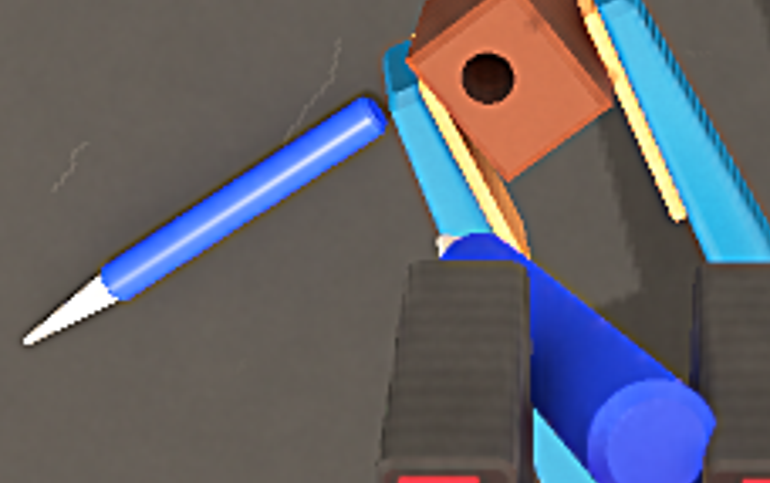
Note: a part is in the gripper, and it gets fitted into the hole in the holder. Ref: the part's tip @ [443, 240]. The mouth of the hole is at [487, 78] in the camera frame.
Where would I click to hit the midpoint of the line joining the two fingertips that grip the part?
[610, 396]
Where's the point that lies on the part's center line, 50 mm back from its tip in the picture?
[528, 323]
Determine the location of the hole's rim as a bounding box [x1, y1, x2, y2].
[460, 52, 514, 104]
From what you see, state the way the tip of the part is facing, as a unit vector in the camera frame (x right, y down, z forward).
[-0.23, -0.20, 0.95]
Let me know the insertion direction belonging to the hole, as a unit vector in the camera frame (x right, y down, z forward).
[-0.01, -0.44, 0.90]
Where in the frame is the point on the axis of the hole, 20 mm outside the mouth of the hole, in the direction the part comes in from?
[478, 127]
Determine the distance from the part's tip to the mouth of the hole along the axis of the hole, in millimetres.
55 mm
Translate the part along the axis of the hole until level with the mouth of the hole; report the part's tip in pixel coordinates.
[476, 83]
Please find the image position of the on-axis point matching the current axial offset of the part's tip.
[457, 234]
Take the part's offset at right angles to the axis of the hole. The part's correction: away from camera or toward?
Toward the camera.
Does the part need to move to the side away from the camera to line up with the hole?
No
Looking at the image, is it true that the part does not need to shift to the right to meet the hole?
No
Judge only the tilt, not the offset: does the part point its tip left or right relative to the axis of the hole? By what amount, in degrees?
Left, 10 degrees
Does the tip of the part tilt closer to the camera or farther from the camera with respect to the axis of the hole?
Farther
